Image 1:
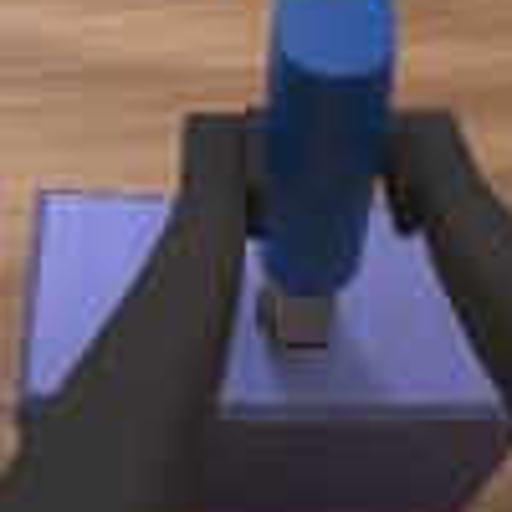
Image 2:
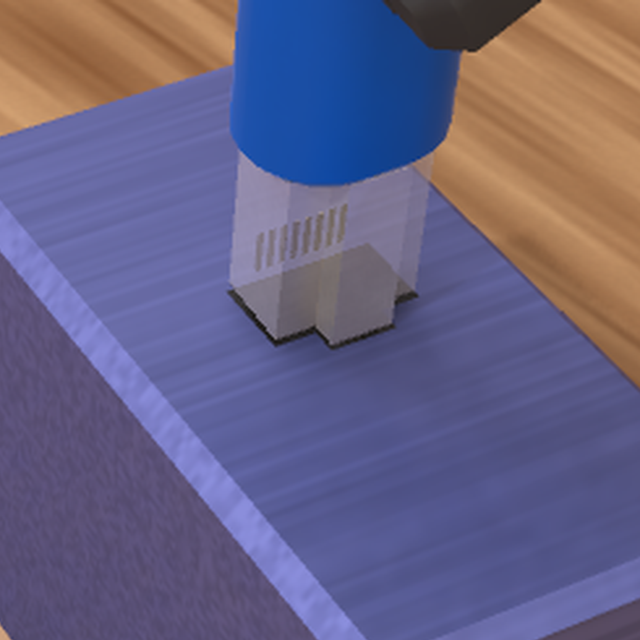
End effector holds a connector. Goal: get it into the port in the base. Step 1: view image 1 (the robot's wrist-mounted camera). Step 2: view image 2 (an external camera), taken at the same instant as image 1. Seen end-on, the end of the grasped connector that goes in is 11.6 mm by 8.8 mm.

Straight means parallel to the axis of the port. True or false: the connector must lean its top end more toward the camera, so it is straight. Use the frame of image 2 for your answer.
False
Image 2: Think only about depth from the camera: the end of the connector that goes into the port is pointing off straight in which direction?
Away from the camera
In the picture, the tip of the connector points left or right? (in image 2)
left
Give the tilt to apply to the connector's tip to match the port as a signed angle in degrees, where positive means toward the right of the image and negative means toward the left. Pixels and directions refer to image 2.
+2°
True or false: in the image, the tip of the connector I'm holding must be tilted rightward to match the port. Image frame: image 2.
True
